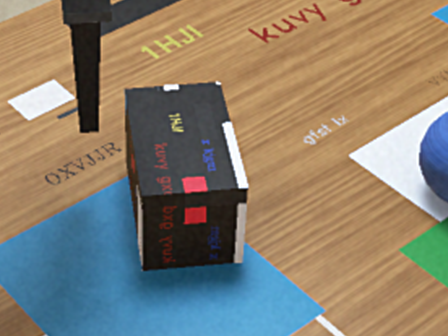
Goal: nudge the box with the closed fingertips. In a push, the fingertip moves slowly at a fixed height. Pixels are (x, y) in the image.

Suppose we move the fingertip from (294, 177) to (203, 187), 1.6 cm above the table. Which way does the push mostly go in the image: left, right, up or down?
left

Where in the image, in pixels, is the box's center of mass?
(182, 173)

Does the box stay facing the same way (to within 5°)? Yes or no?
Yes
